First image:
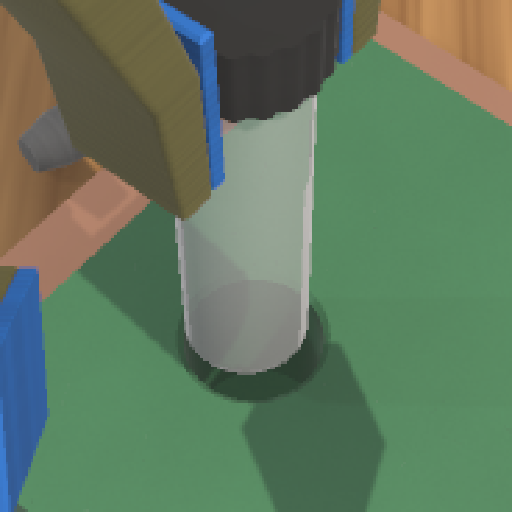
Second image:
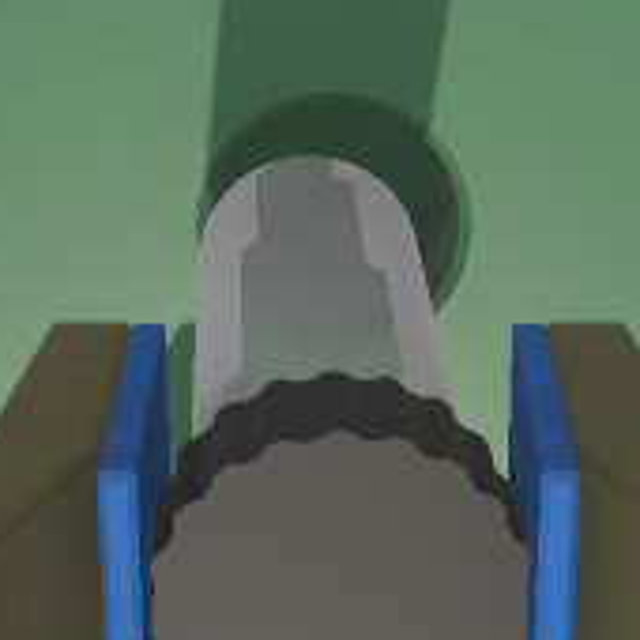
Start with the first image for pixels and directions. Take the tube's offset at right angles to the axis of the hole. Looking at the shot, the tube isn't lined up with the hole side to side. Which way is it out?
Left
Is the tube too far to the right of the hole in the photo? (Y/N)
N
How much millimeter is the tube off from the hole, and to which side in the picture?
1.0 mm to the left
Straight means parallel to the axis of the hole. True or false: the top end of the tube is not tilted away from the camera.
False
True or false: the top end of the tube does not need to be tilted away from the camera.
True
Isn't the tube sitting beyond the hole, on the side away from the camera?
No
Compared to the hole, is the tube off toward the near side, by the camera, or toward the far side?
Toward the near side, 2.0 mm.
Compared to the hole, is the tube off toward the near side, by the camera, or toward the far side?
Toward the near side, 2.0 mm.
